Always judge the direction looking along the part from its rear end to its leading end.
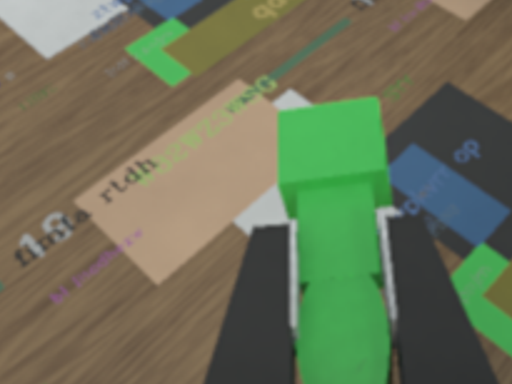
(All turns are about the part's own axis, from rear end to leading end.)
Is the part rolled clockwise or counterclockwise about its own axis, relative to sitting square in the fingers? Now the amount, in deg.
counterclockwise, 6.1°
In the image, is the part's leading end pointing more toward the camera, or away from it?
away
